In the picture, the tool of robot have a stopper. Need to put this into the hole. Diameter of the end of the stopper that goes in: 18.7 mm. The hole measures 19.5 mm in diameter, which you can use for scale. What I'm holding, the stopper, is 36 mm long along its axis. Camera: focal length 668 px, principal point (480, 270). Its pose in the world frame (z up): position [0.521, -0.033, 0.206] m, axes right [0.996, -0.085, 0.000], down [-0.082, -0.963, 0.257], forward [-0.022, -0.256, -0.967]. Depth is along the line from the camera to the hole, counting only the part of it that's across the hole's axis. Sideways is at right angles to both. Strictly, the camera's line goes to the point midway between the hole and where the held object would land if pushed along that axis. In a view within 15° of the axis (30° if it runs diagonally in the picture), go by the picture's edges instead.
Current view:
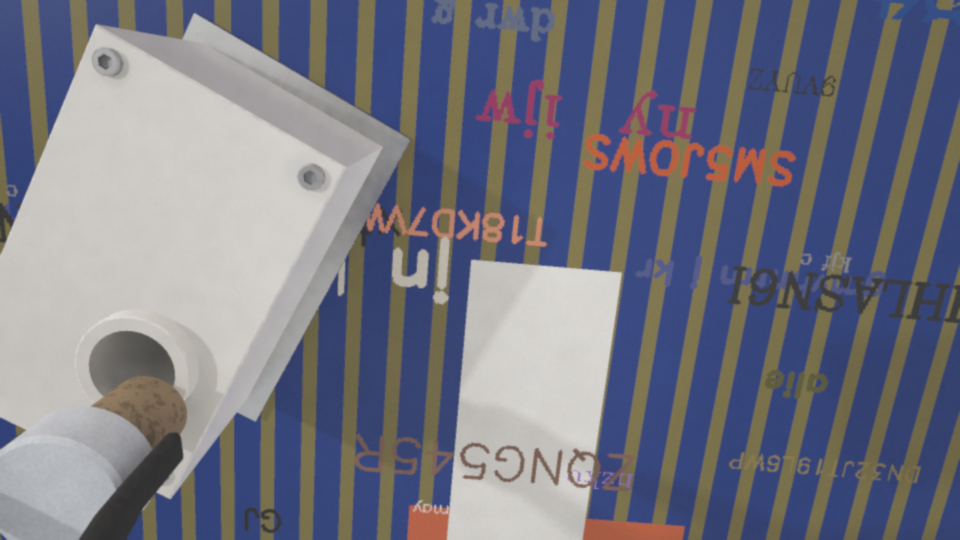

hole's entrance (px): (132, 371)
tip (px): (149, 411)
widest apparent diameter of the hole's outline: 89 px
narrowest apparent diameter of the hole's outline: 76 px
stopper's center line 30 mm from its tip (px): (72, 484)
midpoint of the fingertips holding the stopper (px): (106, 442)
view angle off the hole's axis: 35°
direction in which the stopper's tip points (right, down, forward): [0.00, -0.26, 0.97]

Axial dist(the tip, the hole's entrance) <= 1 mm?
yes
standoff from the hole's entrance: 0 mm
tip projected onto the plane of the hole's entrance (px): (149, 410)

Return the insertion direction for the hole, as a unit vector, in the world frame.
[0.00, 0.00, -1.00]

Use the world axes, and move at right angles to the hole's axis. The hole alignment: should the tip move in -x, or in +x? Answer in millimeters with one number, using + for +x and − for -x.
-2

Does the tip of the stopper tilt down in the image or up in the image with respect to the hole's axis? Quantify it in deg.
0°

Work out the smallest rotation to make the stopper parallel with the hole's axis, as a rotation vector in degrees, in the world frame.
[0, 0, 0]

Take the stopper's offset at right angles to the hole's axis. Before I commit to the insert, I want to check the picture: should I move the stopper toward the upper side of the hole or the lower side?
Move it toward the upper side in the picture.

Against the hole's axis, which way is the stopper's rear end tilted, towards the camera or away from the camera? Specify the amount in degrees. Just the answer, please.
0°

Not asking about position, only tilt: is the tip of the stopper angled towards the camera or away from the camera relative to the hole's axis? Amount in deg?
0°

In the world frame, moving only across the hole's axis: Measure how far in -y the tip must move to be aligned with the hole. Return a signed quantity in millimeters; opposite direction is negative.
-10
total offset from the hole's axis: 10 mm
